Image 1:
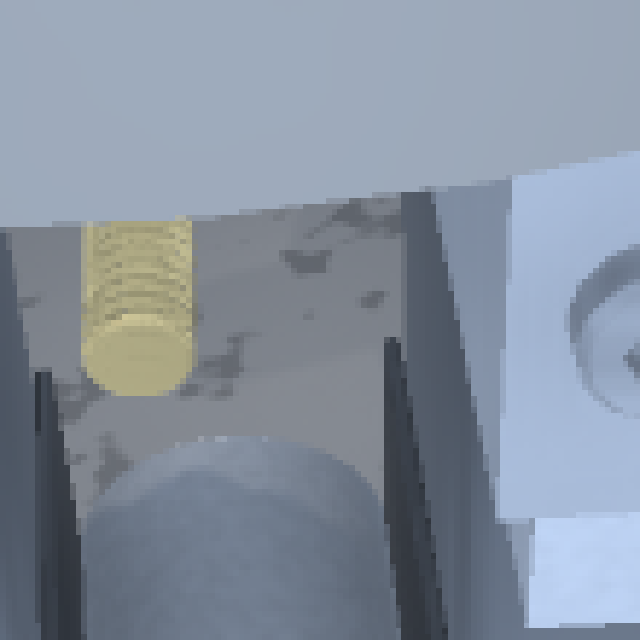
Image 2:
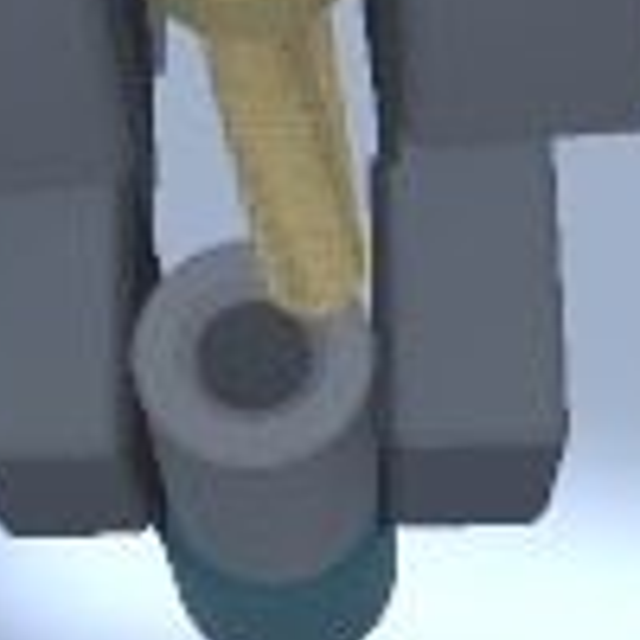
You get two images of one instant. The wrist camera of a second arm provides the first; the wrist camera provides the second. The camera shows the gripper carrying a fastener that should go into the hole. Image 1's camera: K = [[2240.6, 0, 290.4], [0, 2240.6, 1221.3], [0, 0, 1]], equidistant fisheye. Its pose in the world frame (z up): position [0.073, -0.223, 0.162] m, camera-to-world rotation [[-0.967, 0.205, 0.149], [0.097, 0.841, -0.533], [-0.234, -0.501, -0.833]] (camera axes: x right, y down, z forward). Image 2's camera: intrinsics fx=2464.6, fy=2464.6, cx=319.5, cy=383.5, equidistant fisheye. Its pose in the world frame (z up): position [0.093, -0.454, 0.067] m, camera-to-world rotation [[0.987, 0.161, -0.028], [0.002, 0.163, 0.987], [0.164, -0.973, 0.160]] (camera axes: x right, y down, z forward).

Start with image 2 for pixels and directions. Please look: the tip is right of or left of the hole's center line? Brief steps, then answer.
Tip at (313, 270), hole at (252, 349)
Gap along the axis ≈ 12.2 mm
Pushed straight in, it lands at (319, 345)
Its miss has a component of 67.4 px right
Scale that way ≈ 16.59 px/mm
Offset = 67.4 / 16.59 = 4.1 mm
Answer: right
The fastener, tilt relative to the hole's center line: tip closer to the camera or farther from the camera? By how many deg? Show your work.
Tip at (313, 270)
30 mm back along its center line: (265, 31)
If it were straight, that would be at (293, 19)
The difference has a component of 8.5 px closer to the camera
At about 19.88 px/mm, that's 8.5 / 19.88 = 0.4 mm
Its tail end leans asin(0.4 / 30) = 1° that way, so its tip points farther from the camera
Answer: farther, 1°
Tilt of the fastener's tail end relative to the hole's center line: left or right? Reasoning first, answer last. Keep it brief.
Tip at (313, 270)
30 mm back along its center line: (265, 31)
If it were straight, that would be at (293, 19)
The difference has a component of 28.6 px left
At about 22.52 px/mm, that's 28.6 / 22.52 = 1.3 mm
Its tail end leans asin(1.3 / 30) = 2° that way, so its tip points right
Answer: left
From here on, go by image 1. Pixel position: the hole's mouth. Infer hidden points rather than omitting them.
(233, 532)
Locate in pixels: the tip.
(138, 361)
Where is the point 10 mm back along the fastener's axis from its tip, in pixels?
(139, 236)
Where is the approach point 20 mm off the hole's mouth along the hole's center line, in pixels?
(208, 256)
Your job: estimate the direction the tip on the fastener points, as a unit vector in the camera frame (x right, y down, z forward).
[0.04, 0.92, -0.40]
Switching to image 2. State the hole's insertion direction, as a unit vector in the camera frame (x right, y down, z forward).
[0.03, 0.33, 0.94]
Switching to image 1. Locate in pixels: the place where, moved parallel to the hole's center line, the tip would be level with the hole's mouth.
(149, 538)
